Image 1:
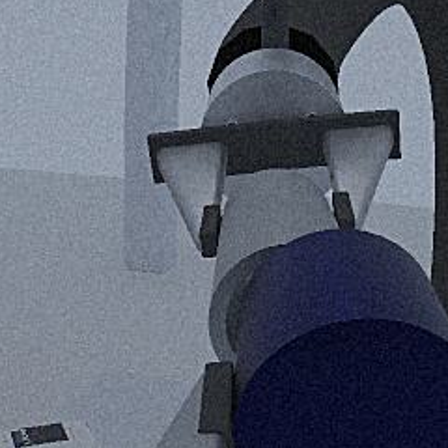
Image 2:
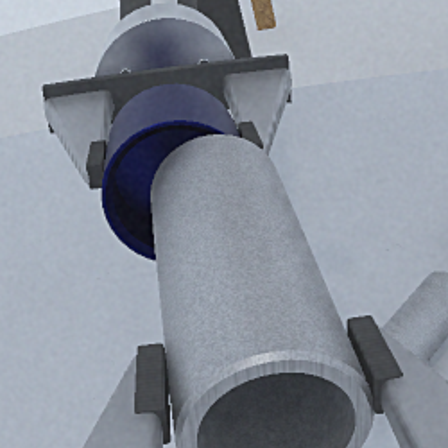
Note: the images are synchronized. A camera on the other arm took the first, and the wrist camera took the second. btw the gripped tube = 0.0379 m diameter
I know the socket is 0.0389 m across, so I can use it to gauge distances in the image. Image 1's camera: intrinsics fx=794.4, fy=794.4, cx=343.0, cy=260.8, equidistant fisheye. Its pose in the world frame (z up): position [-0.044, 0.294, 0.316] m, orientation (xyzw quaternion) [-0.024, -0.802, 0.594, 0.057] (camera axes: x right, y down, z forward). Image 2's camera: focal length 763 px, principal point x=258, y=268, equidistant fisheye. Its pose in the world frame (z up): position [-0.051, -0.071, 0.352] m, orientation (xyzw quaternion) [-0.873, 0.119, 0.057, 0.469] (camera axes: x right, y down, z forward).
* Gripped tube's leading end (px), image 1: x=290, y=323
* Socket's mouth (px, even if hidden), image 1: x=338, y=322
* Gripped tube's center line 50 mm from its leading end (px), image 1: x=282, y=260
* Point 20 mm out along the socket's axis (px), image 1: x=330, y=286
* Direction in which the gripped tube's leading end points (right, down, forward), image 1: [0.11, 0.29, -0.95]
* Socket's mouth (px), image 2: x=178, y=195
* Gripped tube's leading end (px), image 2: x=216, y=195
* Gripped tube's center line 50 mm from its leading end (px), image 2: x=240, y=292
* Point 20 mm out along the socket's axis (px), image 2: x=182, y=223
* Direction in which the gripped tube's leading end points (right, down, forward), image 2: [-0.16, -0.53, 0.83]
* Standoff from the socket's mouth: 2.8 mm
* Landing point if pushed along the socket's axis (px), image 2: x=215, y=191
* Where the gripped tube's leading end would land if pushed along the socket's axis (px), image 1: x=291, y=329
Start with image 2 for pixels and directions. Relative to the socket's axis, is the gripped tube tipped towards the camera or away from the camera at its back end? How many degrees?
Away, 5°
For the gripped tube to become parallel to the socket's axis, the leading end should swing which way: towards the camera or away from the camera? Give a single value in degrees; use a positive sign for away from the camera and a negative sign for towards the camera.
5
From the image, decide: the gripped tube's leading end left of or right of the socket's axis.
Right
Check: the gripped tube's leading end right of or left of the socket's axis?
Right
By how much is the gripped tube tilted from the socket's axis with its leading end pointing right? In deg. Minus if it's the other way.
-1
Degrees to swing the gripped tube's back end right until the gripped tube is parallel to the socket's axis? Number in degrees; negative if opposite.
-1
